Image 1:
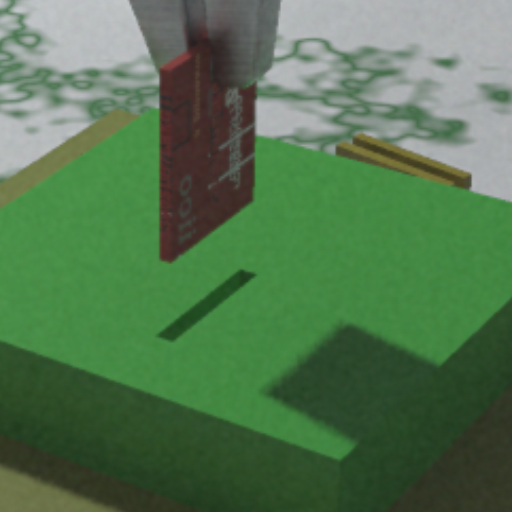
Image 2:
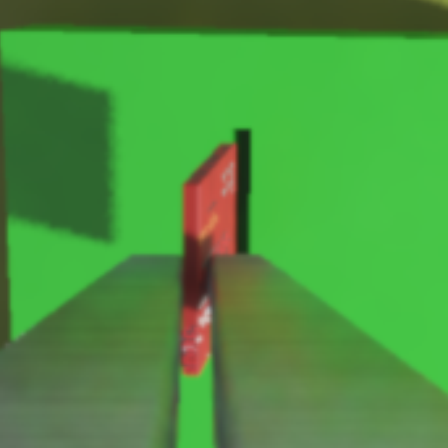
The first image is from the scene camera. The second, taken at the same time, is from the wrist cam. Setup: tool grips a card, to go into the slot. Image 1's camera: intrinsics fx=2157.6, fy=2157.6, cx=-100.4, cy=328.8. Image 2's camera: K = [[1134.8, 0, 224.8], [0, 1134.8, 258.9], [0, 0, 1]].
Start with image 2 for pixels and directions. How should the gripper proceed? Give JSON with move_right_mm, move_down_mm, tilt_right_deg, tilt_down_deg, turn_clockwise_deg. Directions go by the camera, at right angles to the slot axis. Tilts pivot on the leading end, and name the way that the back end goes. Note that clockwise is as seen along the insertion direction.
{"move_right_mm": 0.1, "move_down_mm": 0.4, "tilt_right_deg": 0, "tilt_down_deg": 0, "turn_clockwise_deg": 0}
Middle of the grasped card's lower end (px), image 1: (207, 230)
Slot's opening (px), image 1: (207, 304)
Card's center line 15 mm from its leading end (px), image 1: (208, 143)
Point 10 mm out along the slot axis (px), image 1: (208, 249)
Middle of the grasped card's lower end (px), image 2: (227, 223)
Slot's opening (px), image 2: (240, 207)
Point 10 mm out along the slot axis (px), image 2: (231, 220)
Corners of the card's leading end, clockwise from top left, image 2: (221, 142), (235, 142), (233, 301), (220, 301)
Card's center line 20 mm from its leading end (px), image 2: (206, 257)
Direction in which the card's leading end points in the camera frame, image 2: [0.14, -0.25, 0.96]
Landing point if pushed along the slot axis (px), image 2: (239, 204)
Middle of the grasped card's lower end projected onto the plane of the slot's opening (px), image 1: (206, 305)
